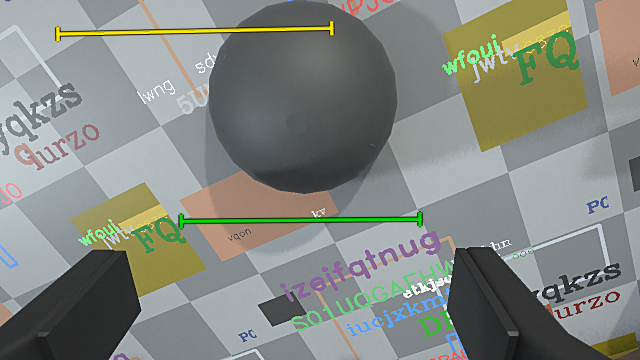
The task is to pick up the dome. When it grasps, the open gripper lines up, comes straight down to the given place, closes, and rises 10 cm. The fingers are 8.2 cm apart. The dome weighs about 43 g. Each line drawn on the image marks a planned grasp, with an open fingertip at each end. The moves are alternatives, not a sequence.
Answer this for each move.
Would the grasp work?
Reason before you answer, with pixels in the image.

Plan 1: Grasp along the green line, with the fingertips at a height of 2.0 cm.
Open fingertips: [181, 221] and [419, 219]
Way in: clear.
Between the pads: nothing. They close 0.2 cm to the side of it.
Answer: No.

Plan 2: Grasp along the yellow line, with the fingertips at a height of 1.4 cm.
Open fingertips: [57, 34] and [331, 28]
Way in: a finger hits the dome at [334, 64].
Answer: No.
